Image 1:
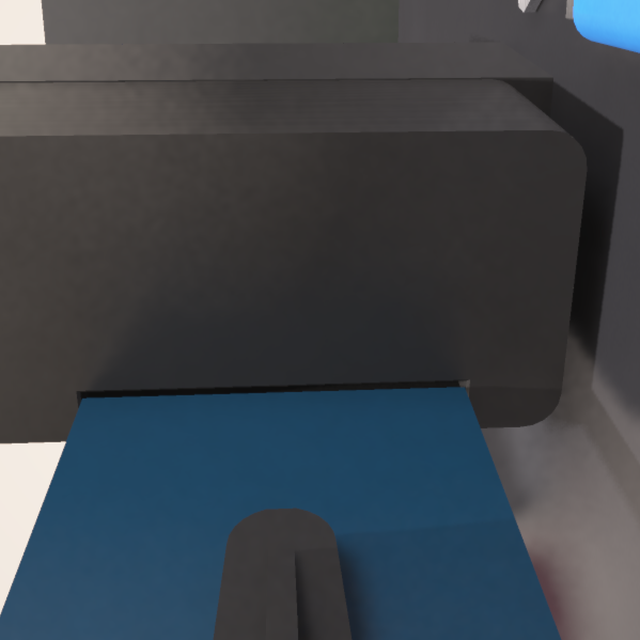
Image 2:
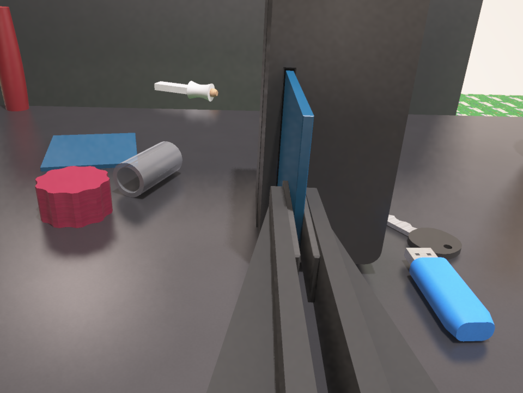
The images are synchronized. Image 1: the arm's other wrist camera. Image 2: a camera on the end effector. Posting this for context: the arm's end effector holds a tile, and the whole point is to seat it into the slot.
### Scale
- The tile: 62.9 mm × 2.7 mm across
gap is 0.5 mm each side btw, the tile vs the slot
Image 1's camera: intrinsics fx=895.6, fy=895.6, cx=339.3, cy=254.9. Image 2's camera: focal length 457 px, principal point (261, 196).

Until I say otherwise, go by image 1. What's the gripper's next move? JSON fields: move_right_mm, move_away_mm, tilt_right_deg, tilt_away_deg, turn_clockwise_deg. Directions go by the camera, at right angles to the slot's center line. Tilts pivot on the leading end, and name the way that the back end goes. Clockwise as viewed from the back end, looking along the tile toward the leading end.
{"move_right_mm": 0.0, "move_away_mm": 0.0, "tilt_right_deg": 0, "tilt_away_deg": 0, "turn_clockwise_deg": 0}
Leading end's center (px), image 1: (276, 398)
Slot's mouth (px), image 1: (276, 397)
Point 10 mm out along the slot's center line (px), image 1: (276, 431)
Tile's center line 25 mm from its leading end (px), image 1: (276, 492)
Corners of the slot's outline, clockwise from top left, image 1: (79, 393), (467, 382), (465, 401), (82, 412)
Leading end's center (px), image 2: (283, 155)
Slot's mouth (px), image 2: (283, 154)
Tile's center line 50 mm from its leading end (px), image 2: (294, 217)
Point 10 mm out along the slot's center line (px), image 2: (284, 164)
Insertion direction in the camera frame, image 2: [-0.02, -0.43, 0.90]
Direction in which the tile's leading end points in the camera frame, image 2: [-0.02, -0.43, 0.90]
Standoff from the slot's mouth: 0.5 mm
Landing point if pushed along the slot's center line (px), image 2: (283, 154)
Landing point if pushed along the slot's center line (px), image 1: (276, 397)
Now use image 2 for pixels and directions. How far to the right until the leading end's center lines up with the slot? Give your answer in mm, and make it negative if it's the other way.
0.0
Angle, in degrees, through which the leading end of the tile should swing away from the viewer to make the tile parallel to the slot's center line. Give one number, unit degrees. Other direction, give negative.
0
